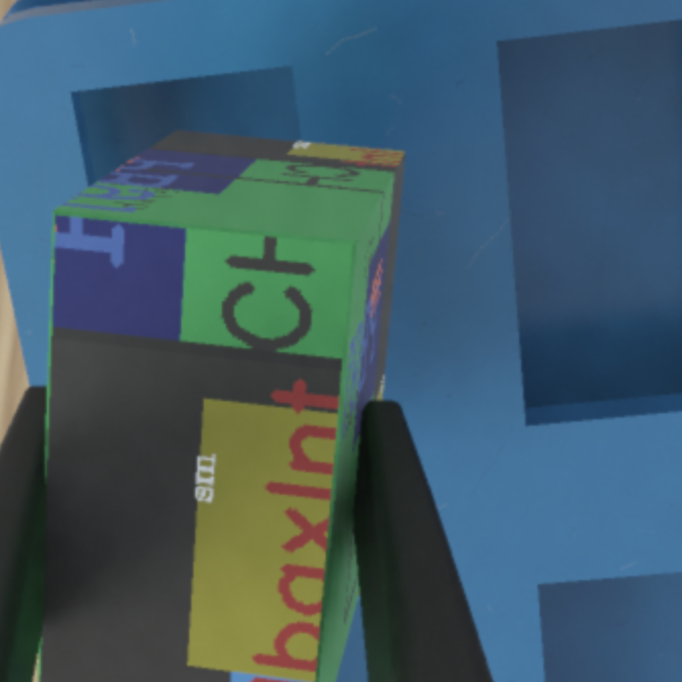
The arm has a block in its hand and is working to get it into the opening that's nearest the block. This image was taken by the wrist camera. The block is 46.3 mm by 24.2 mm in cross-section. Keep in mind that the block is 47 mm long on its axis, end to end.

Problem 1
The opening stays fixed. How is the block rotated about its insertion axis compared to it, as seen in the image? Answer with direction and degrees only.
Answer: clockwise 11 degrees
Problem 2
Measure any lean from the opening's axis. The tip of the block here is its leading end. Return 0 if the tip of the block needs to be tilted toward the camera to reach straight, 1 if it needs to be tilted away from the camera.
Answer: 0
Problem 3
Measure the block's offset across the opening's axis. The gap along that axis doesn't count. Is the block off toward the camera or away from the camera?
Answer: away from the camera
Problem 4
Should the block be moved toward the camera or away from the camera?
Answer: toward the camera
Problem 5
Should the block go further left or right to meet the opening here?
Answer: left
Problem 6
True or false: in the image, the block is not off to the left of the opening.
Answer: True
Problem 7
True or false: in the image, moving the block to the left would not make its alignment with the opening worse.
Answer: True
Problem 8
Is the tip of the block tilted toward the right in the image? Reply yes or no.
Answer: yes
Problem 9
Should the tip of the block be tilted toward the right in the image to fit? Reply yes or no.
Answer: no
